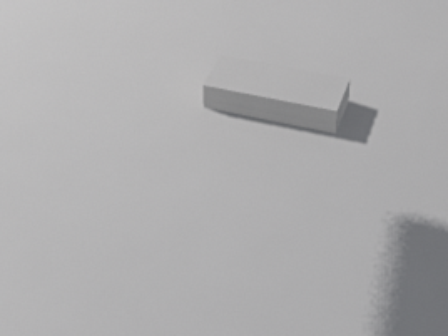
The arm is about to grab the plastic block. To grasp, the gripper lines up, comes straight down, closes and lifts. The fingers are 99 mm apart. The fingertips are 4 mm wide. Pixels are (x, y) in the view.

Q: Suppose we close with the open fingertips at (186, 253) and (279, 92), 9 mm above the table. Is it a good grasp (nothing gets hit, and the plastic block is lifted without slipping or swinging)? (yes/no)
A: no
